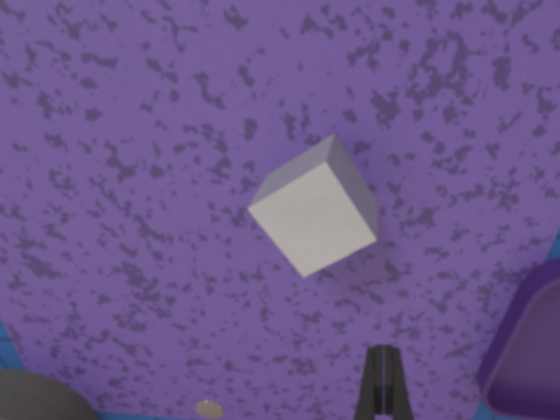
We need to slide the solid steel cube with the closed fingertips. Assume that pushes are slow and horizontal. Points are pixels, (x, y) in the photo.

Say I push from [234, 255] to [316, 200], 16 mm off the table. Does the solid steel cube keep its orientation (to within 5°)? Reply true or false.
true
